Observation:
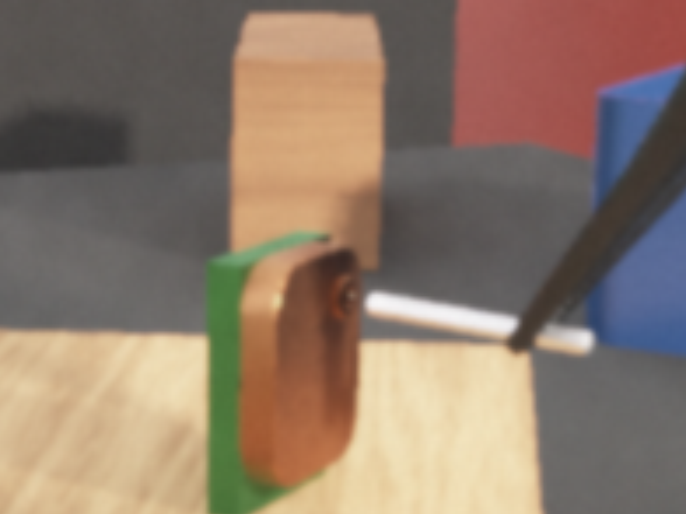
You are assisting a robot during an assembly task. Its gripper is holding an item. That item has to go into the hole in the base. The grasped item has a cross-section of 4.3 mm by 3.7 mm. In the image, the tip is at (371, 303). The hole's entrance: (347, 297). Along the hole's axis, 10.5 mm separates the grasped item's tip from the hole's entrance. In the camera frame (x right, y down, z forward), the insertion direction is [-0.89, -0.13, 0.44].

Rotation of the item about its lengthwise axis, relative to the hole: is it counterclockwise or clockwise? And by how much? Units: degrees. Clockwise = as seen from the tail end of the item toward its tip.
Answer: Unclear from this view: somewhere between 43 deg clockwise and 32 deg counterclockwise. A closer look or another angle would help.
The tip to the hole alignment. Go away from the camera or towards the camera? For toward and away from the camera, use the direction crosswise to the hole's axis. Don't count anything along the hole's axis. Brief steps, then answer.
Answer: Tip at (371, 303), hole at (347, 297)
Gap along the axis ≈ 10.5 mm
Pushed straight in, it lands at (324, 298)
Its miss has a component of 23.0 px towards the camera
Scale that way ≈ 2.06 px/mm
Offset = 23.0 / 2.06 = 11.2 mm
Final answer: Away
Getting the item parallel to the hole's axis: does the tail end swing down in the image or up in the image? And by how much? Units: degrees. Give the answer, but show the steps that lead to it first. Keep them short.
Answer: Tip at (371, 303)
30 mm back along its center line: (509, 328)
If it were straight, that would be at (511, 320)
The difference has a component of 8.9 px down in the image
At about 5.13 px/mm, that's 8.9 / 5.13 = 1.7 mm
Its tail end leans asin(1.7 / 30) = 3° that way, so its tip points up in the image
Final answer: Up, 3 deg
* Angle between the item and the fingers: 56 deg
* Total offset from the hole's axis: 11.2 mm
